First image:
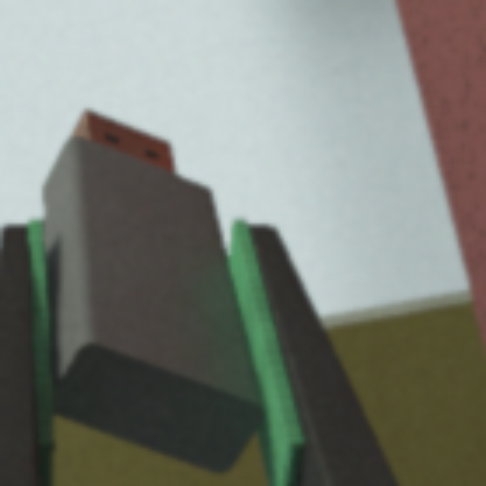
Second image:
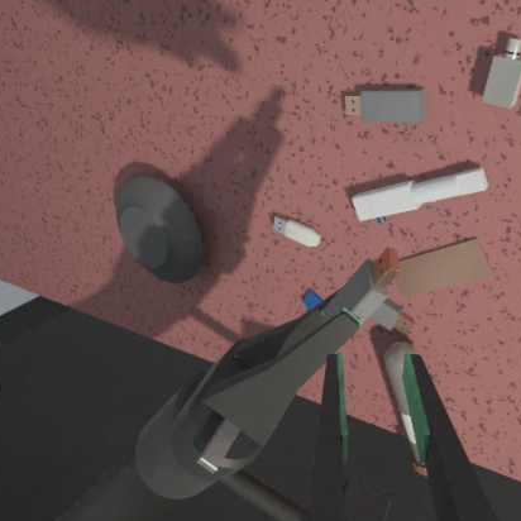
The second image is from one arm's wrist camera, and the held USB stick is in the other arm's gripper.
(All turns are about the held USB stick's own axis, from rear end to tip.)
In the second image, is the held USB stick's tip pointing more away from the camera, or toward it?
toward
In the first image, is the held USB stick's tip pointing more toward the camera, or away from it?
away
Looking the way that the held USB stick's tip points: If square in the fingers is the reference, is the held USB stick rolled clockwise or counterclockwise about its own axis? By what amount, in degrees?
clockwise, 23 deg
